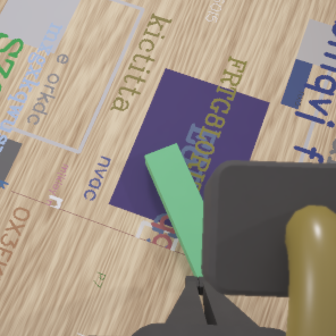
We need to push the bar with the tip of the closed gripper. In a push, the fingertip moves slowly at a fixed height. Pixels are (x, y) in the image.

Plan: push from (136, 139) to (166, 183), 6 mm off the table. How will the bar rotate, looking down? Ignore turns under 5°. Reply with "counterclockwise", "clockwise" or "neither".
neither
